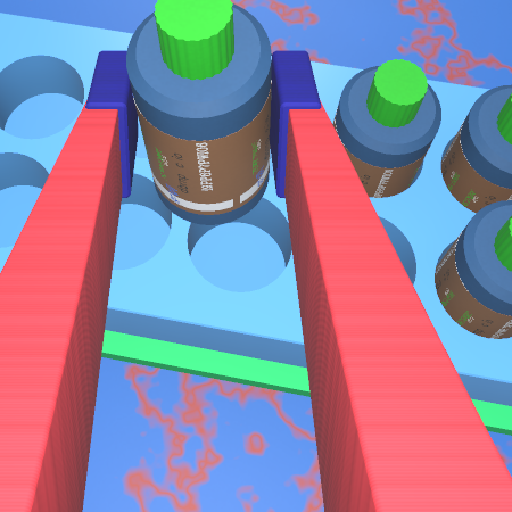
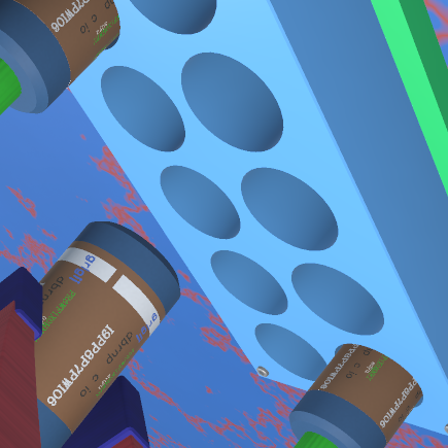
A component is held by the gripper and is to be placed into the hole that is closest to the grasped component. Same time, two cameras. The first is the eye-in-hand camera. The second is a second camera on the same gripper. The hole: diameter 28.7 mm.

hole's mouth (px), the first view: (239, 240)
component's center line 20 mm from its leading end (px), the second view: (83, 322)
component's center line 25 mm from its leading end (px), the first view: (205, 121)
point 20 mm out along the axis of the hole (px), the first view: (242, 213)
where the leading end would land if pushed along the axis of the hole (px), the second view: (248, 131)
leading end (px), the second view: (137, 256)
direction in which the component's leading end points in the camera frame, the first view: [0.06, 0.53, 0.85]
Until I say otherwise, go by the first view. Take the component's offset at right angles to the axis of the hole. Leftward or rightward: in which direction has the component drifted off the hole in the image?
Leftward
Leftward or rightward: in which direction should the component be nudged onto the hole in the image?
Rightward
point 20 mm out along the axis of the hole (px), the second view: (178, 162)
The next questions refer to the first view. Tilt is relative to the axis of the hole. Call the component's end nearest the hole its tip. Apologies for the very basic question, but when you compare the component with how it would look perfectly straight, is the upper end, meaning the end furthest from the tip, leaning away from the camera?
Yes
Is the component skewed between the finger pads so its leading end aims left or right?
right
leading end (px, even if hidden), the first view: (211, 174)
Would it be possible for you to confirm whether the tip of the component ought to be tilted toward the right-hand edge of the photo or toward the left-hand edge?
It ought to be tilted toward the left-hand edge.
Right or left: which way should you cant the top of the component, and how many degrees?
Right, 3 degrees
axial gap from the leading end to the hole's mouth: 42.3 mm
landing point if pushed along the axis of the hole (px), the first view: (210, 238)
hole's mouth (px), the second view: (230, 104)
